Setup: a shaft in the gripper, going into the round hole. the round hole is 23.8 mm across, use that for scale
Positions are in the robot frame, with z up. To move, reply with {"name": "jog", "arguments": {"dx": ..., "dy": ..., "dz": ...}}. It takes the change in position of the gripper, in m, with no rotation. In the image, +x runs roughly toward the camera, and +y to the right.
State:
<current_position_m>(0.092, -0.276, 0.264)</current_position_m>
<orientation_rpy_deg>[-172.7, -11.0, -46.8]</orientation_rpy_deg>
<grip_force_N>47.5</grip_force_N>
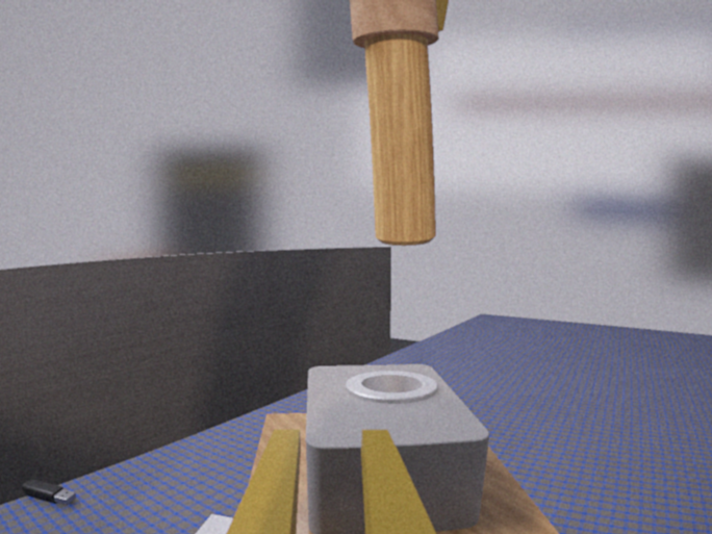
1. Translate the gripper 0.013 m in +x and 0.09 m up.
{"name": "jog", "arguments": {"dx": 0.013, "dy": 0.000, "dz": 0.090}}
